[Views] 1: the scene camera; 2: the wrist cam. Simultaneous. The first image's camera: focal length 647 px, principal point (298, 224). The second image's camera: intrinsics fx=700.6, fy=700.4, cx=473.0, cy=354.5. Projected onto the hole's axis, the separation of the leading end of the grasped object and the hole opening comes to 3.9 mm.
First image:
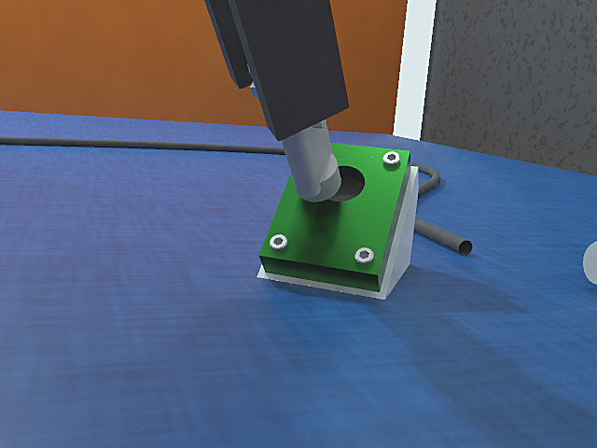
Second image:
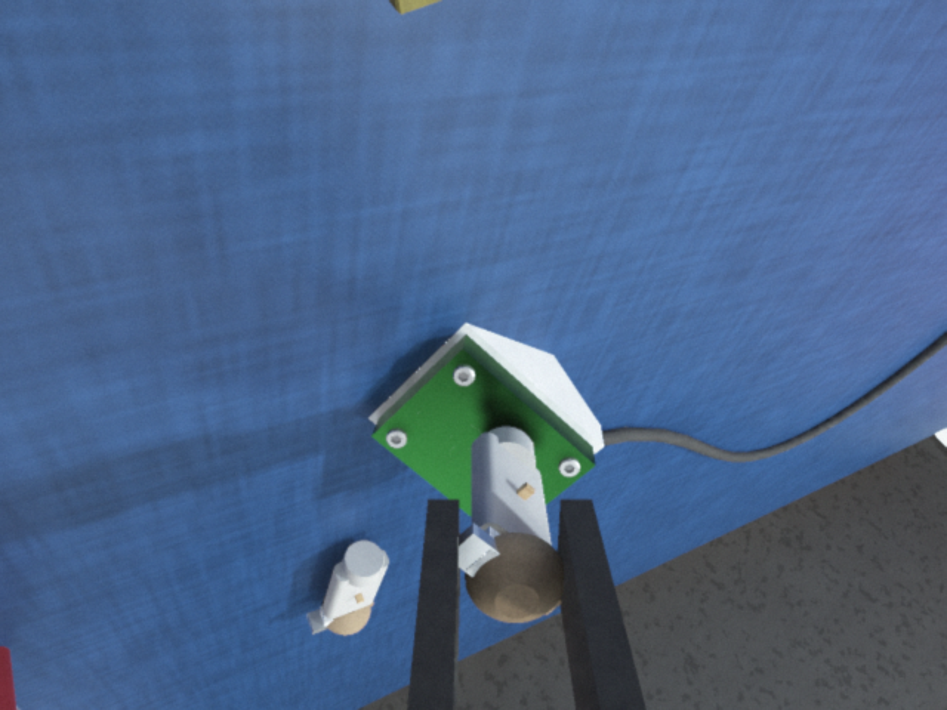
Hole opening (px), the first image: (341, 183)
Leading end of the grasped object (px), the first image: (318, 185)
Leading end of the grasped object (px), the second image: (505, 449)
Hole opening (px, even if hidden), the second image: (503, 466)
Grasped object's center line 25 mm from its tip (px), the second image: (509, 502)
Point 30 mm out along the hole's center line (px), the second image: (499, 531)
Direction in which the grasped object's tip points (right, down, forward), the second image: [0.00, -0.41, 0.91]
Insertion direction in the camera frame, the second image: [0.08, -0.42, 0.91]
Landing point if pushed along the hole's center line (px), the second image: (505, 442)
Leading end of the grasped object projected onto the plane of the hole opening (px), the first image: (320, 192)

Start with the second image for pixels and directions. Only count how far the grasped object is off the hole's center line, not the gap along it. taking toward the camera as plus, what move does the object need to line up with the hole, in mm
-8 mm

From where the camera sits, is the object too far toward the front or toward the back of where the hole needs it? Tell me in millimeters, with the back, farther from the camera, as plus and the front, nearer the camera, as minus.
-8 mm

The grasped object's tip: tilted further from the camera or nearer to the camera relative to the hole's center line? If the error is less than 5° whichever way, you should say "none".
none

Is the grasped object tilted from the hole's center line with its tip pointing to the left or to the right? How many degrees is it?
5° left

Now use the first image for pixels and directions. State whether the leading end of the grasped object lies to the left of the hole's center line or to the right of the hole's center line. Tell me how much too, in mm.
8 mm left
